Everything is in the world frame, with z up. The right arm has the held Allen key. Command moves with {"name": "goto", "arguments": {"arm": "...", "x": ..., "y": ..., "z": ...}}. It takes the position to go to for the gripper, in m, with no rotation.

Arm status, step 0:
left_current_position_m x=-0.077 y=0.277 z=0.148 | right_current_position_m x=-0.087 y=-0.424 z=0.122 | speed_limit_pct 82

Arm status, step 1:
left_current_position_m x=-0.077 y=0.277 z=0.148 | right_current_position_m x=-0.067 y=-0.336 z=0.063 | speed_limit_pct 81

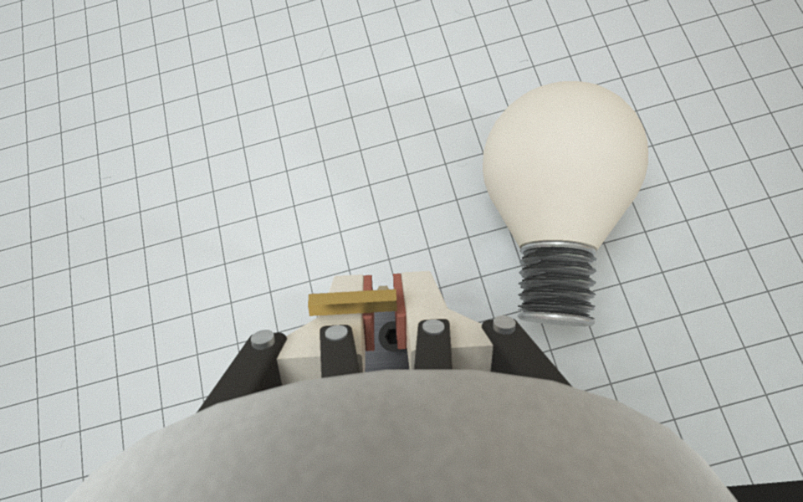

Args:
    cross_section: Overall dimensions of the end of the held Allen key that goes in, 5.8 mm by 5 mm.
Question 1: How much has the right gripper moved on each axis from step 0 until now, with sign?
x=0.020 y=0.088 z=-0.059
